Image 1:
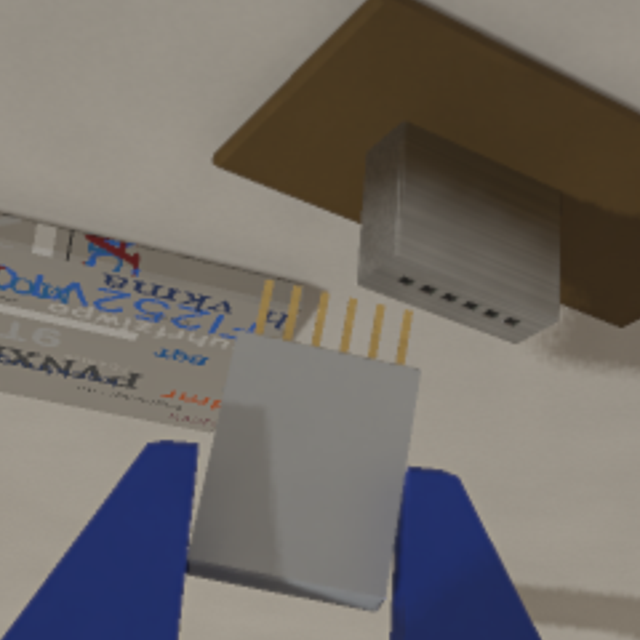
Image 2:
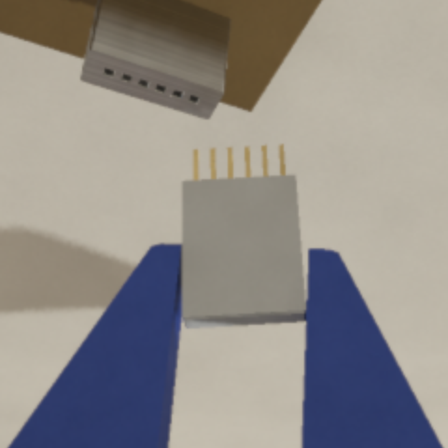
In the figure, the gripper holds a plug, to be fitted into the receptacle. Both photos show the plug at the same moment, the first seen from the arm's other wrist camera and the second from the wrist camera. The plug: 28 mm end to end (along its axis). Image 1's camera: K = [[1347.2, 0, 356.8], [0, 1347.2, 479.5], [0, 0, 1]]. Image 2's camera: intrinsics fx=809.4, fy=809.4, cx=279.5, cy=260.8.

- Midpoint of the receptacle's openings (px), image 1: (459, 302)
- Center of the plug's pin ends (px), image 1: (339, 297)
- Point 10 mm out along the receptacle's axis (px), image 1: (455, 396)
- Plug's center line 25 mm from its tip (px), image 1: (290, 555)
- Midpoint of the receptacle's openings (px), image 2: (152, 86)
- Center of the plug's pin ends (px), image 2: (238, 148)
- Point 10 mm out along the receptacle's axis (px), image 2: (143, 141)
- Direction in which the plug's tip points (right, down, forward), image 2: [-0.06, -0.89, 0.46]
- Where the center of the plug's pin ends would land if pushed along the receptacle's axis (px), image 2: (240, 121)
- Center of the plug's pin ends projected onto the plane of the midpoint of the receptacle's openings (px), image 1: (343, 248)
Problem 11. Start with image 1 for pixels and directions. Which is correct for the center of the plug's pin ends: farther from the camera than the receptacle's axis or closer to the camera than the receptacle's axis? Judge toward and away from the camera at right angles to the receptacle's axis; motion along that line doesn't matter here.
Closer
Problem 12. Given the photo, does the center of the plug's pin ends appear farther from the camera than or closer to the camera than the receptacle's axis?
Closer
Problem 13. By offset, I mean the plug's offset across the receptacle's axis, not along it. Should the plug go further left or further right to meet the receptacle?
right
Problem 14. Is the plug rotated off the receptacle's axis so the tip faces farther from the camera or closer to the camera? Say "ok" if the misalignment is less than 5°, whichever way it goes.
ok
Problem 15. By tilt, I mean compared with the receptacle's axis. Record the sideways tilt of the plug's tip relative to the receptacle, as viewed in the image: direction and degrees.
Right, 5°
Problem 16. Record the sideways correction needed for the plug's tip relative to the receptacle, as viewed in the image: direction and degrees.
Left, 5°
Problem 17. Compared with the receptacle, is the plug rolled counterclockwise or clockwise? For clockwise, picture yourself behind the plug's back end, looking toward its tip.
Counterclockwise
